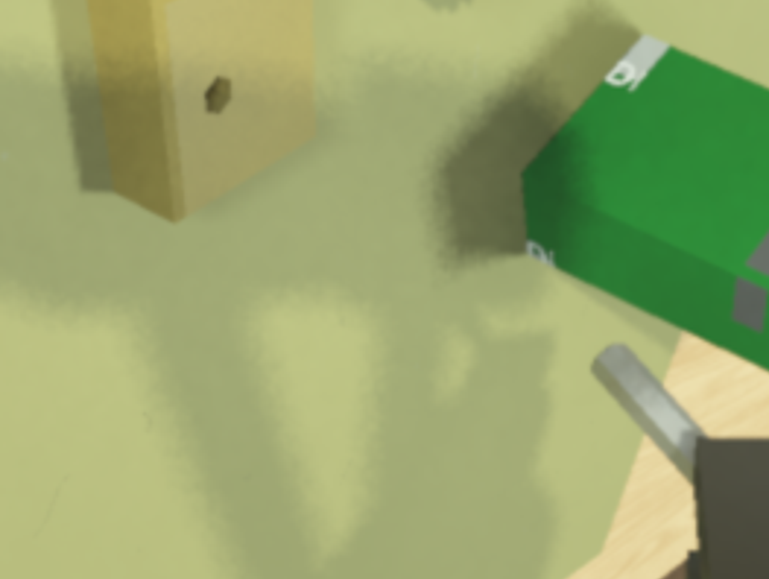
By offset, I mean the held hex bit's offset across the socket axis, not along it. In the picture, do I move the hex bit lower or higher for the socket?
Move it higher in the picture.

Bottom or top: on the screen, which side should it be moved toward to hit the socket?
top

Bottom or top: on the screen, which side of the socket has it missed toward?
bottom

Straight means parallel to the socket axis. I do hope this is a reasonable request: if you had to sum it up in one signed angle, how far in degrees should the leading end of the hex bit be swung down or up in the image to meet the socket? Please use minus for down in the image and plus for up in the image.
-21°

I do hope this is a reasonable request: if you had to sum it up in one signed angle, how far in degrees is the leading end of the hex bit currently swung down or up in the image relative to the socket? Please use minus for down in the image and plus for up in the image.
+21°

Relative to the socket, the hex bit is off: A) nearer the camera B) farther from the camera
A

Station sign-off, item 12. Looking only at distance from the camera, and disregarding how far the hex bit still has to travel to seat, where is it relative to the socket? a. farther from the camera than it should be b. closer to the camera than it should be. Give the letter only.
b

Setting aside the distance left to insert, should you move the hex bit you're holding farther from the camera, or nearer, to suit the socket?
Farther
